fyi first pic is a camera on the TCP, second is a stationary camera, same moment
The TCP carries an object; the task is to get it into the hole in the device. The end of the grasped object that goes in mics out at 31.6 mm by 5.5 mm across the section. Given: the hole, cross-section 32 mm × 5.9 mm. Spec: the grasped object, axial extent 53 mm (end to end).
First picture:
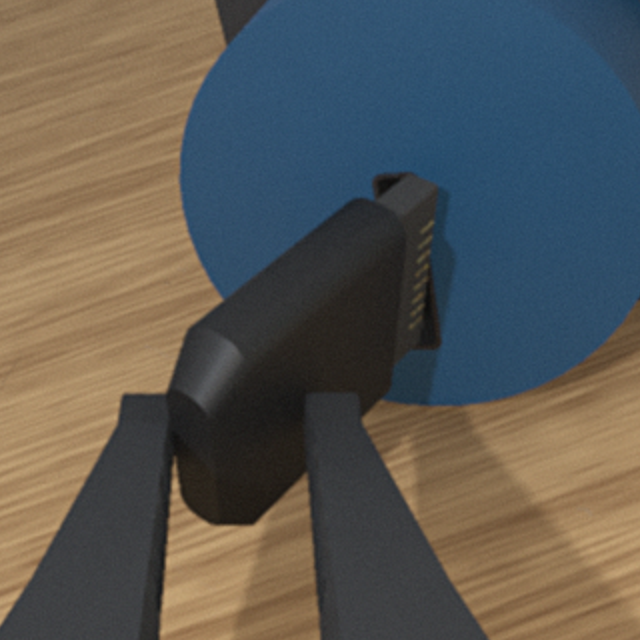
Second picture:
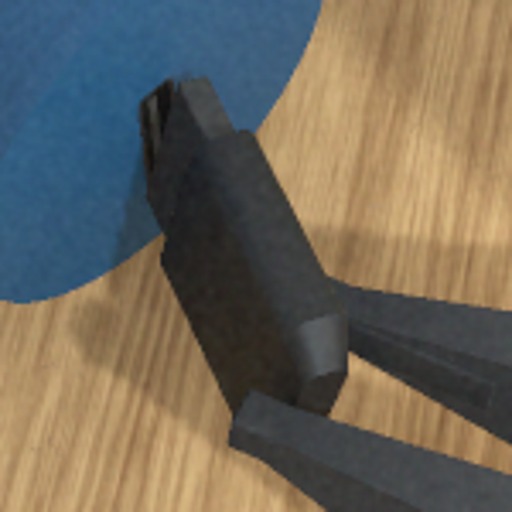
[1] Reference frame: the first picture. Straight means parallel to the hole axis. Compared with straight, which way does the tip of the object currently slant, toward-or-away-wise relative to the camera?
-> Toward the camera
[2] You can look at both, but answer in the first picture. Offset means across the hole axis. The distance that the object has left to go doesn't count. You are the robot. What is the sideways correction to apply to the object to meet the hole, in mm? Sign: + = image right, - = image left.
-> -0.6 mm
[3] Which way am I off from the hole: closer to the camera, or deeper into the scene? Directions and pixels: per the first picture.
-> Closer to the camera.
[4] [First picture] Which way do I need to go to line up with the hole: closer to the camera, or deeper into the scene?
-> Deeper into the scene.
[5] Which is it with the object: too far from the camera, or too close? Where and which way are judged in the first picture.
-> Too close to the camera, 2.4 mm.
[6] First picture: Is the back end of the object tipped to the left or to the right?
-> left
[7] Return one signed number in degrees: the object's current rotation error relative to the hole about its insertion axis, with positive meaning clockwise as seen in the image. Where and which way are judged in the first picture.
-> 14
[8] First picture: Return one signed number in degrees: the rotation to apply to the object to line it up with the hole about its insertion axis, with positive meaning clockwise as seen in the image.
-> -14
